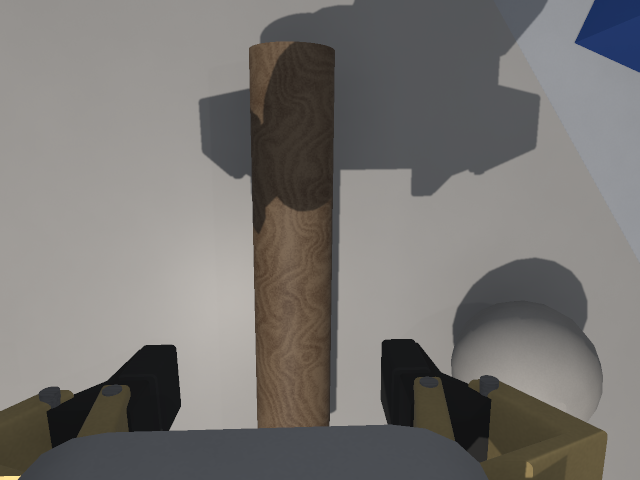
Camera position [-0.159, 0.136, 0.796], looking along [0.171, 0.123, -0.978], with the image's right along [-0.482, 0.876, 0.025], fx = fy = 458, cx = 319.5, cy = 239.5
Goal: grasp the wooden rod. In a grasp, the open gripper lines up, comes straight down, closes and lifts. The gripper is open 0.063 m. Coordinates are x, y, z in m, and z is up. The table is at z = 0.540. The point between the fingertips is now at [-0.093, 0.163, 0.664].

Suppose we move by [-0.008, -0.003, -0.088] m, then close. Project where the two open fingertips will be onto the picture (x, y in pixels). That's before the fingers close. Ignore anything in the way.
[230, 272] and [356, 270]

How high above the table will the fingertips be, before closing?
0.036 m

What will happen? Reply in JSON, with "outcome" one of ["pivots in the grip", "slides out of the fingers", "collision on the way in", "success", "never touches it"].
{"outcome": "slides out of the fingers"}
